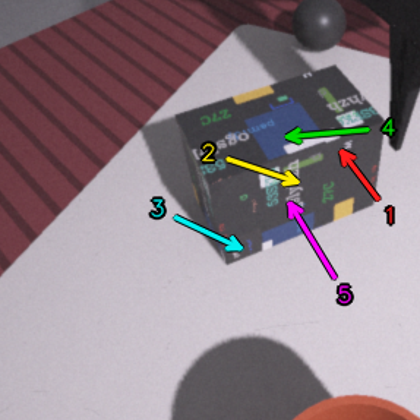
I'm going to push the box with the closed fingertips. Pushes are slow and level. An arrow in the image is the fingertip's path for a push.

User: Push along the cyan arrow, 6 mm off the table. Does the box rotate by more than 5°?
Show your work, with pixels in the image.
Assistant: The push goes from [175, 217] to [240, 248].
In the image, it goes mostly right.
The center of mass is at [281, 163]. Projected to the push's height, it's at [283, 196].
The push's line passes below the center of mass.
Pushing right, below the center of mass, turns it counterclockwise.
Answer: Yes
